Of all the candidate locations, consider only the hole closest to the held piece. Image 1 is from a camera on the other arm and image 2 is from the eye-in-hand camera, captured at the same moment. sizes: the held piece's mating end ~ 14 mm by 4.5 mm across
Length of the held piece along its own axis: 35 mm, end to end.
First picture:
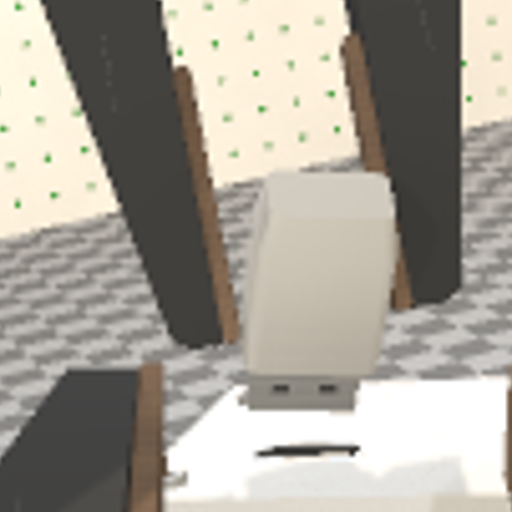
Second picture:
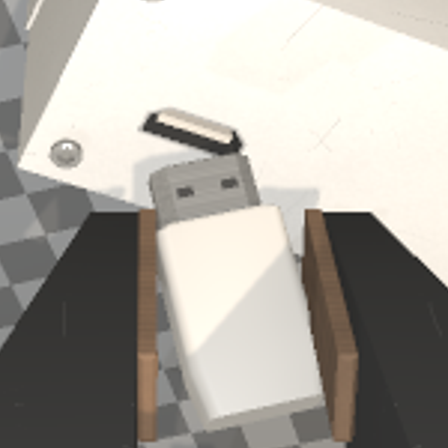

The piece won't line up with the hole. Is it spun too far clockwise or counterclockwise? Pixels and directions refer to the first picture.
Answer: It's spun 23° too far counterclockwise.

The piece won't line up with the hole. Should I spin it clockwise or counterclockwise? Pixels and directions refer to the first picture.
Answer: Spin it 23° clockwise.

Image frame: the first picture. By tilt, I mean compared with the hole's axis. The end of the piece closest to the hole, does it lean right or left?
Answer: It leans left.

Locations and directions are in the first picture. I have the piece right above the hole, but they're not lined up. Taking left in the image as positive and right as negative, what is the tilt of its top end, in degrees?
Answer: -13°

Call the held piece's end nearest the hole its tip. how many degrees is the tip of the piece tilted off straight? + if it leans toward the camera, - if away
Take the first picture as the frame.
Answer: -28°

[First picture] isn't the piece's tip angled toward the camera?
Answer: no
